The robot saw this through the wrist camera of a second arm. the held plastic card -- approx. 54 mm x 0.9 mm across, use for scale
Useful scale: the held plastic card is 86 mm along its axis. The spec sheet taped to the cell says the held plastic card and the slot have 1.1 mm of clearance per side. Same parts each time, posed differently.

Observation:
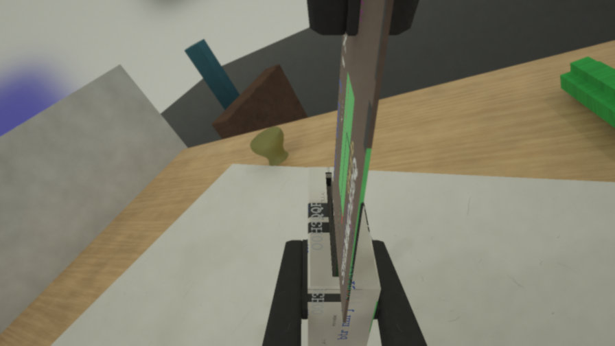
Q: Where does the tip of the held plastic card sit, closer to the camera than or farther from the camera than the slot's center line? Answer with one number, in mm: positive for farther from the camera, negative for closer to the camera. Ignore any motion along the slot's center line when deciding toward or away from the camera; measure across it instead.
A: -17.7
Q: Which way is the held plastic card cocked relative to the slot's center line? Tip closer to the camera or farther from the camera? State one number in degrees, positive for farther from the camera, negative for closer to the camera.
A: 0.0
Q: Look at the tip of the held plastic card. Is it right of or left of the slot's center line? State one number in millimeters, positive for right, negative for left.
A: 3.1
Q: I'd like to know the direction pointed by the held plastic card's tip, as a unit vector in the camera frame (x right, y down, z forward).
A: [0.00, 0.78, 0.63]

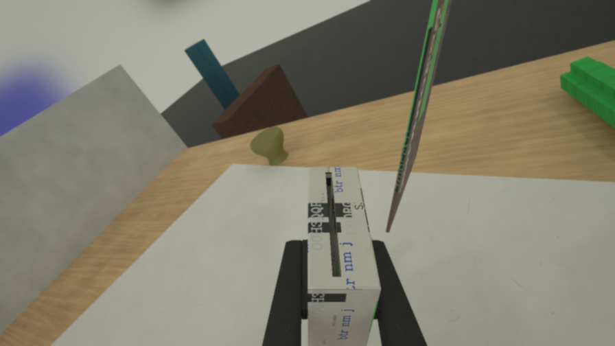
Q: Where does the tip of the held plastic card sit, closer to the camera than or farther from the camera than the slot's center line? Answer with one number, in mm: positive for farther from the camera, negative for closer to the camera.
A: -6.3
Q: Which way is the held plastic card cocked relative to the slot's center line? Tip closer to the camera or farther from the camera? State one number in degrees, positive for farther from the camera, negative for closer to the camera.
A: -11.7
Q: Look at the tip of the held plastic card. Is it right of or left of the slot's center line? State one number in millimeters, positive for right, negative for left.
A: 23.6
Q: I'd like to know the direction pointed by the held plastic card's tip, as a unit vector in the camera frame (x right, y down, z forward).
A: [-0.05, 0.89, 0.46]

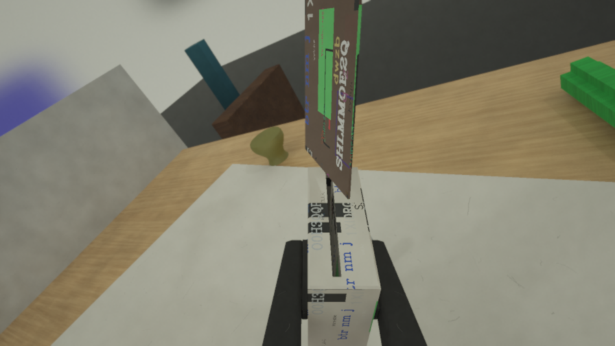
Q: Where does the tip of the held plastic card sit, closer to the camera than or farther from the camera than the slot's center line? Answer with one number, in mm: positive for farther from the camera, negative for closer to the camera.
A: 17.7
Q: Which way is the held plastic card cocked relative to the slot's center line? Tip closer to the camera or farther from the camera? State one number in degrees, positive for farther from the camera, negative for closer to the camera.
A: -14.6
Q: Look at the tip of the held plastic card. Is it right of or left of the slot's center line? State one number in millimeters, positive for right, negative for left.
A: -4.4
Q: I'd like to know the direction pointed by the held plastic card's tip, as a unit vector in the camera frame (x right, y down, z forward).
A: [0.00, 0.91, 0.41]
